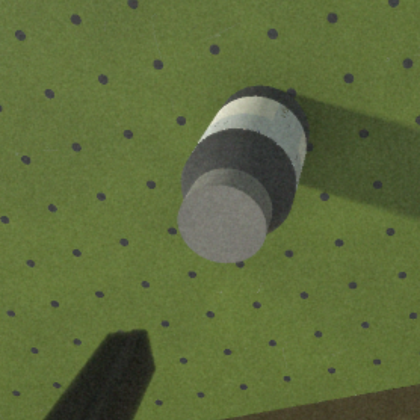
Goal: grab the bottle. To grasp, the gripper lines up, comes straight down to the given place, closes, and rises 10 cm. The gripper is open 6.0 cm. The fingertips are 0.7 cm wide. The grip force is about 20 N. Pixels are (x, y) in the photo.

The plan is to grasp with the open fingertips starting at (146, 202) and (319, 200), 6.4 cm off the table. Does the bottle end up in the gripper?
Yes
